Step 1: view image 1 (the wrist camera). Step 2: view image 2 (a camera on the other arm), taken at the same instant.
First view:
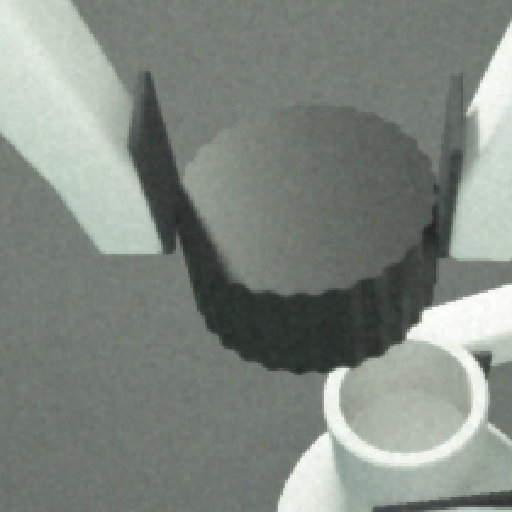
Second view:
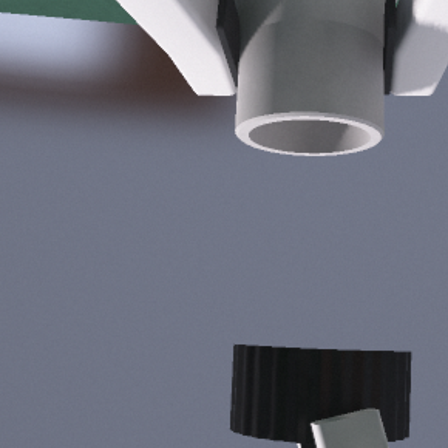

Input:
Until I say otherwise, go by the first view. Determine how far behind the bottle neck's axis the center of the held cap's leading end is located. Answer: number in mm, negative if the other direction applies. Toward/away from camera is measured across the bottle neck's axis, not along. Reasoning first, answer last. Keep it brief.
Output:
The first view: leading end at (315, 274), bottle neck at (406, 394)
The second view: leading end at (322, 349), bottle neck at (309, 137)
Let g be the gap along the axis, d the offset away from the first view's camera, and s the offset to the right in the first view
s ≈ -12.0 mm
In the first view it looks 17.6 mm out along the axis: 0.53 g + 0.85 d + 0.05 s = 17.6
In the second view it looks 41.2 mm out along the axis: 0.96 g - 0.27 s = 41.2
Solving: g = 39.5 mm, d = -3.2 mm
Final answer: -3.2
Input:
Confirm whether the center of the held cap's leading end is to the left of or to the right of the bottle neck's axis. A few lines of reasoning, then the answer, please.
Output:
Leading end at (315, 274), bottle neck at (406, 394)
Gap along the axis ≈ 39.4 mm
Pushed straight on, it lands at (337, 417)
Its miss has a component of 70.9 px to the left
Scale that way ≈ 5.91 px/mm
Offset = 70.9 / 5.91 = 12.0 mm
Final answer: Left
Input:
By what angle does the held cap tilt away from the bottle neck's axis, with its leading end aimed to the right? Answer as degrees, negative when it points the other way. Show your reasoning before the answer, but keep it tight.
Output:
Leading end at (315, 274)
10 mm back along its center line: (309, 226)
If it were straight, that would be at (308, 228)
The difference has a component of 0.9 px to the right
At about 7.45 px/mm, that's 0.9 / 7.45 = 0.1 mm
Its tail end leans asin(0.1 / 10) = 1° that way, so its leading end points to the left
Final answer: -1
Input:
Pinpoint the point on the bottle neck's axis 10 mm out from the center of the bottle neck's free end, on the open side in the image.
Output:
(404, 362)
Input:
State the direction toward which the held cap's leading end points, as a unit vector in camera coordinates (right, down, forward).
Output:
[0.03, 0.64, 0.77]
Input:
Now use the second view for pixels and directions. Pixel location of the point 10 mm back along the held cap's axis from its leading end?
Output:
(320, 399)
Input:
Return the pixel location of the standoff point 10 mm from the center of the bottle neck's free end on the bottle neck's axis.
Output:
(308, 189)
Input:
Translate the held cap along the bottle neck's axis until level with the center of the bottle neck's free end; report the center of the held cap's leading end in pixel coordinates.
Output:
(324, 154)
